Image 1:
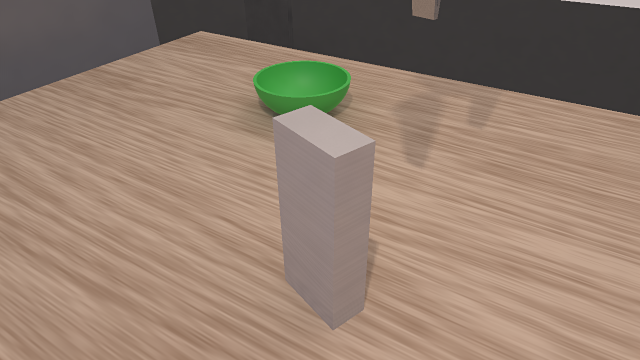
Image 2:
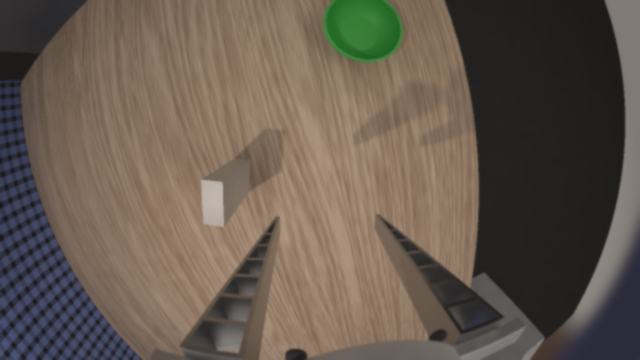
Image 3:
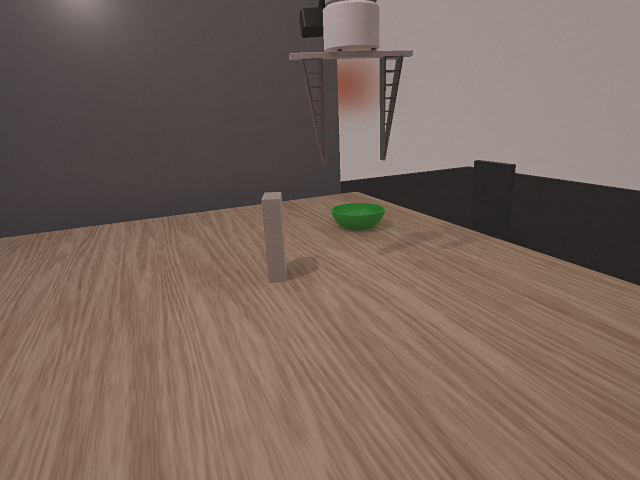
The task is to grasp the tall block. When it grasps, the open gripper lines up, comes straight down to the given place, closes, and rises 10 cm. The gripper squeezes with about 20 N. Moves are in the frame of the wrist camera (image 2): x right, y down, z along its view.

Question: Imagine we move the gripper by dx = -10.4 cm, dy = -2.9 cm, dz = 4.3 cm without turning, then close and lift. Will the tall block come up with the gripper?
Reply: Yes

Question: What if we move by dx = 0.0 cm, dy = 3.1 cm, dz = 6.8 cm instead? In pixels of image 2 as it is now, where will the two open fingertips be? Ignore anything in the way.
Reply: (292, 241) and (358, 239)

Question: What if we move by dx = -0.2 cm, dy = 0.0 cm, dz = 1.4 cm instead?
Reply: (281, 220) and (368, 218)

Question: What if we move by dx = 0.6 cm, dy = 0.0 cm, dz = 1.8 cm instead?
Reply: (291, 219) and (376, 216)

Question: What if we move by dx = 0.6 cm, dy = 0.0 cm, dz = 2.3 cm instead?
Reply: (293, 218) and (375, 216)

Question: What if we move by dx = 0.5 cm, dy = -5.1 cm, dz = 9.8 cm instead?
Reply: (299, 160) and (358, 160)

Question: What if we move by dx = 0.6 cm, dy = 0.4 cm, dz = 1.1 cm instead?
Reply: (291, 225) and (379, 223)

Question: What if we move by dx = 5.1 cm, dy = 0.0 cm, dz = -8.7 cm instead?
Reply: (396, 273) and (525, 246)

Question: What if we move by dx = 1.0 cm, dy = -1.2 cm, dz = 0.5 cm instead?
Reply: (295, 206) and (387, 203)
